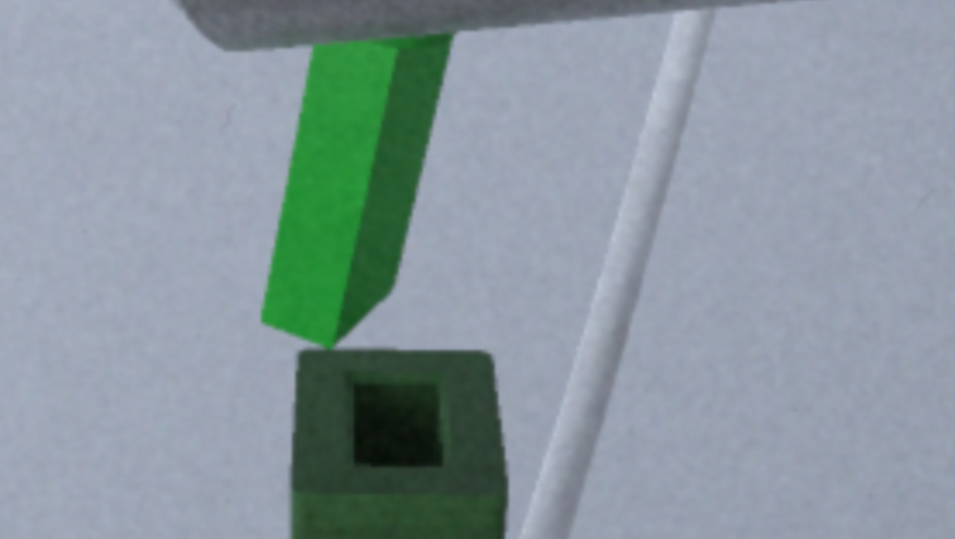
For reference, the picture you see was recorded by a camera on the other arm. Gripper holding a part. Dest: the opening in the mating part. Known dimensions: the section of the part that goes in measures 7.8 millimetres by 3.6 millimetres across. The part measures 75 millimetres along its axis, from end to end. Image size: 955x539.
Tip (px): (328, 308)
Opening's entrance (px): (397, 417)
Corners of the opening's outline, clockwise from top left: (353, 375), (438, 376), (444, 462), (353, 461)
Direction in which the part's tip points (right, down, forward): [-0.20, 0.80, 0.56]
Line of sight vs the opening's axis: 60°
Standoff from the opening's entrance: 6.5 mm
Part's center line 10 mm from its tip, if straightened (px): (330, 99)
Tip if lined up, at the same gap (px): (401, 297)
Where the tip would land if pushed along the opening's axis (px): (327, 429)
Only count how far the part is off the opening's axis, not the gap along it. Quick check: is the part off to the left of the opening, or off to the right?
It's off to the left.
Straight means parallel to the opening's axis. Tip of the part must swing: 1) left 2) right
2
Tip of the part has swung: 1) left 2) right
1
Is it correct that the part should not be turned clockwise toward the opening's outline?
Yes
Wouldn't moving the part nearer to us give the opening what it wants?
No
